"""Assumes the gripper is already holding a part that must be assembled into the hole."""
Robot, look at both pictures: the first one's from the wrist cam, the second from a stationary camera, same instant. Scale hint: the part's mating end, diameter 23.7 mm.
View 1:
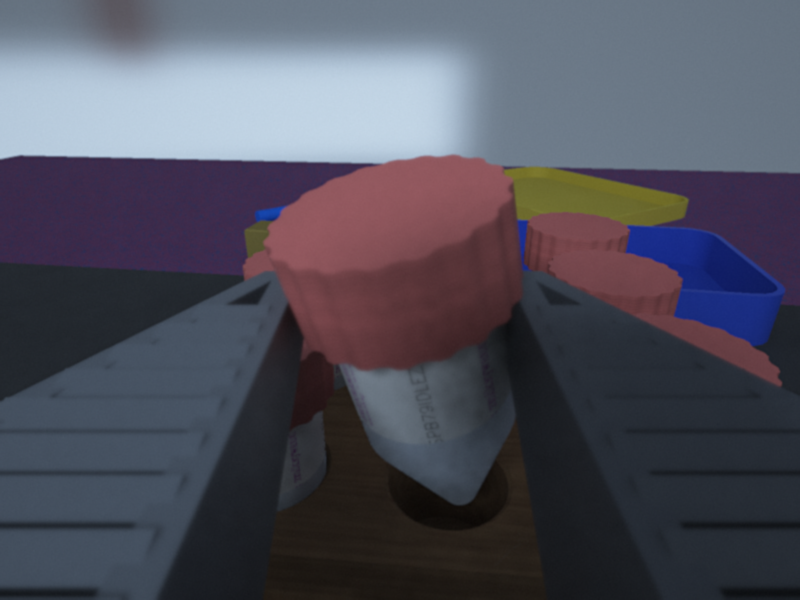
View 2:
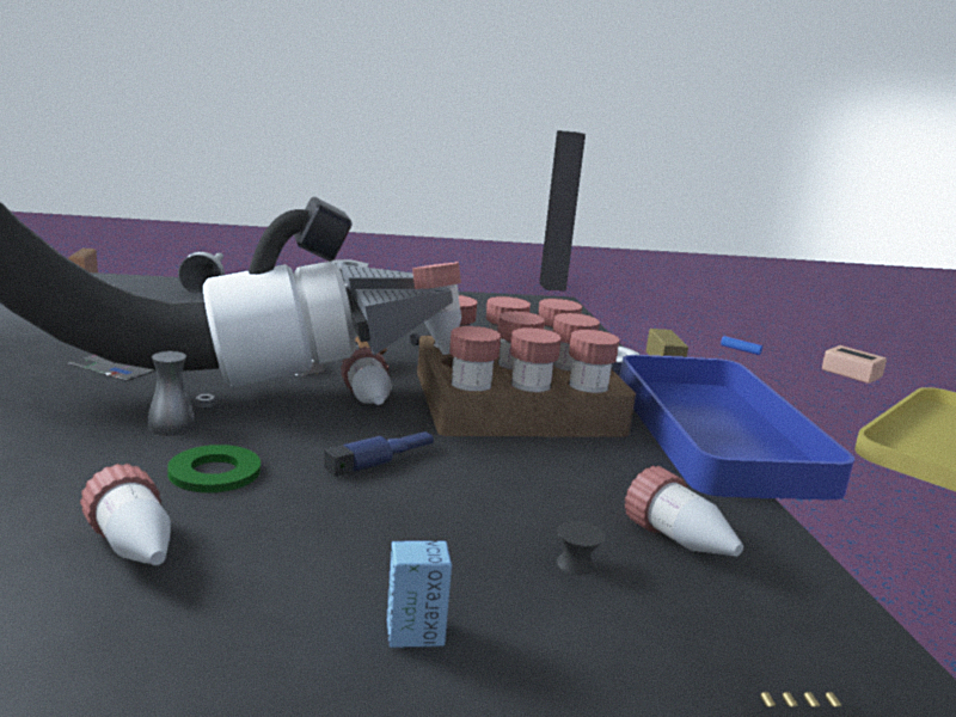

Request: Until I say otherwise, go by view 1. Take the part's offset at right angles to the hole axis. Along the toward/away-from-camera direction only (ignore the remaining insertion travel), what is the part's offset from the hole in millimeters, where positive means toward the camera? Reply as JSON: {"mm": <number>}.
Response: {"mm": 9.7}

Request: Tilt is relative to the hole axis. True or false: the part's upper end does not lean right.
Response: true

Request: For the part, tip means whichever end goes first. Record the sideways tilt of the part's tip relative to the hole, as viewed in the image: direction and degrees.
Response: Right, 11°

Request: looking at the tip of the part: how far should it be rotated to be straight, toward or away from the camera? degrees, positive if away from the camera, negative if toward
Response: -11°

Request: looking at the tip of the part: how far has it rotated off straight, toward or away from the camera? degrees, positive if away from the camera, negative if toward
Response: +11°

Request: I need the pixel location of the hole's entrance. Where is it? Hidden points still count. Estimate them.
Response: (447, 477)

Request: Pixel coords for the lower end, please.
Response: (460, 490)

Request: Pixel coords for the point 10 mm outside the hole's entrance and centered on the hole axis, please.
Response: (449, 438)

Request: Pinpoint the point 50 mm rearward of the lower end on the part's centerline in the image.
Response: (397, 249)

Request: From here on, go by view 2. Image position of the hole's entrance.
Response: (461, 362)

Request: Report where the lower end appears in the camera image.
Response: (447, 353)

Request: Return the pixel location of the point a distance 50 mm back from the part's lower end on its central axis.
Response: (436, 275)

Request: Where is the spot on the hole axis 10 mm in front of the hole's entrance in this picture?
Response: (462, 347)

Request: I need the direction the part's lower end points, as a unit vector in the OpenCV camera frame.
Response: [0.13, 0.98, 0.15]

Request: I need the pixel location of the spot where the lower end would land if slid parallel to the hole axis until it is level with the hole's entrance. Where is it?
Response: (446, 363)

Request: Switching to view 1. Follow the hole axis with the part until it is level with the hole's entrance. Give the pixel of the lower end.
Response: (458, 517)

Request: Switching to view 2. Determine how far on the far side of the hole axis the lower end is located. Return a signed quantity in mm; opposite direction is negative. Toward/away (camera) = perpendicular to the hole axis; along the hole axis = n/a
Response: -3.8

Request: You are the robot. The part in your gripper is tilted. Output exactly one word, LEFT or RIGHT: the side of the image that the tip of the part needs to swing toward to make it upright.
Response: LEFT

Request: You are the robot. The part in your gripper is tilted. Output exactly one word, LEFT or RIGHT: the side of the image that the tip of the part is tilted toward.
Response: RIGHT

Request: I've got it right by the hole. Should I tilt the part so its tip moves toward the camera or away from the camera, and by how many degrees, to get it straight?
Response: Tip away from the camera, 10°

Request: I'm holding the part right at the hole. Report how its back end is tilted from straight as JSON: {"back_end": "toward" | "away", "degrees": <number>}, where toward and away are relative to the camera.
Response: {"back_end": "away", "degrees": 10}
